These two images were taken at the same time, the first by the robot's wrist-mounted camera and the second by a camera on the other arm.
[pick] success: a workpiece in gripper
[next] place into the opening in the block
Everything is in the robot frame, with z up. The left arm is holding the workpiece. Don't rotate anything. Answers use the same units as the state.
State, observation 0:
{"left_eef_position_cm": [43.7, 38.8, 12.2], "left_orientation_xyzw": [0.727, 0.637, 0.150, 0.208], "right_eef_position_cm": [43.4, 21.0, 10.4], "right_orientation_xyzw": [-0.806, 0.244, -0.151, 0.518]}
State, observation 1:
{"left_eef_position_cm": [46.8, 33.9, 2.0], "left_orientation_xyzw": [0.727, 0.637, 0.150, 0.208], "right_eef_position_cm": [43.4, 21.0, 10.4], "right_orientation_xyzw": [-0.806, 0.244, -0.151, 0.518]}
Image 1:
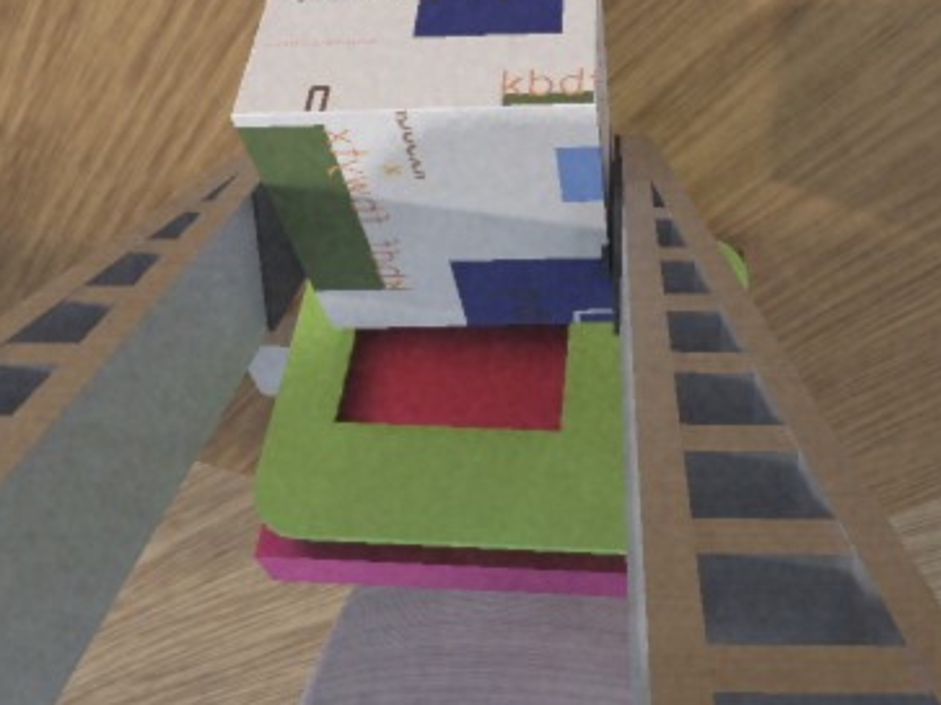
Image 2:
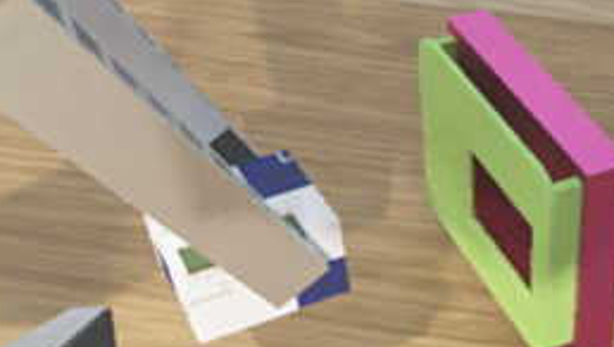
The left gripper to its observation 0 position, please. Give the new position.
[43.7, 38.8, 12.2]
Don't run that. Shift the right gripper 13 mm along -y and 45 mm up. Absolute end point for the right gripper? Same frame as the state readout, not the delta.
[43.4, 19.7, 14.9]
